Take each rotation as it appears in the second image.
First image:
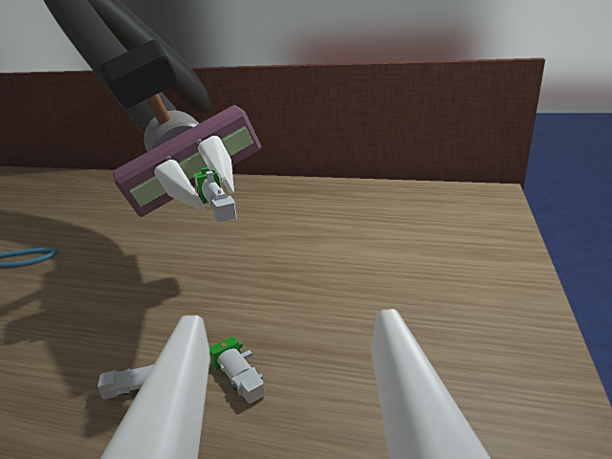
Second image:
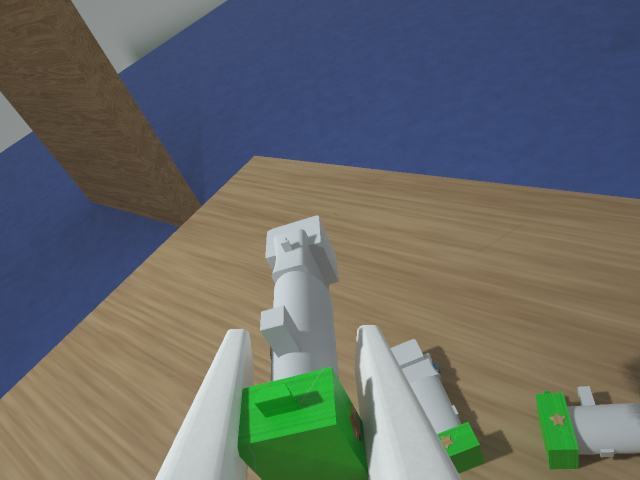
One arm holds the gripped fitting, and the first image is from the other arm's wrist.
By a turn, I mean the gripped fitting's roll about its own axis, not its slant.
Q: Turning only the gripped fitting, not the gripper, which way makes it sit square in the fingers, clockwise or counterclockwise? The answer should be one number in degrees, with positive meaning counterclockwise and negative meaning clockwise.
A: -19
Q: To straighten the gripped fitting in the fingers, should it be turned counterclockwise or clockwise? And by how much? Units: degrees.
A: clockwise, 19°
